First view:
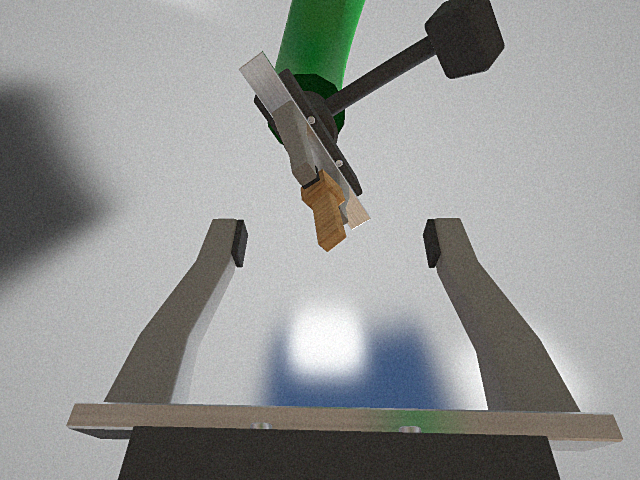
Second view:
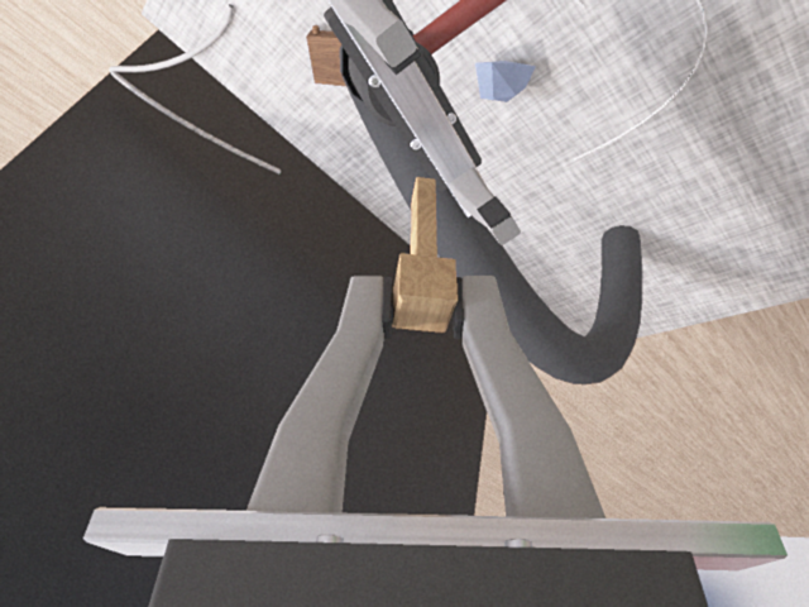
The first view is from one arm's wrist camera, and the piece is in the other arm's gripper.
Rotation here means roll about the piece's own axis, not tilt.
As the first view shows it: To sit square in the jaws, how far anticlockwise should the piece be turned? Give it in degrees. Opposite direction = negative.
-10
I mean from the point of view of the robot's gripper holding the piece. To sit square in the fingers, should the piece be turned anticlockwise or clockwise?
Anticlockwise
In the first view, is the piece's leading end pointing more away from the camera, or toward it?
Toward
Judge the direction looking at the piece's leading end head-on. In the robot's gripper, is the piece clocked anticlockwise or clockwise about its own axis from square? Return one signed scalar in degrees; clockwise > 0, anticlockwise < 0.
-10
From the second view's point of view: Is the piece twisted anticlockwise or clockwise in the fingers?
Clockwise
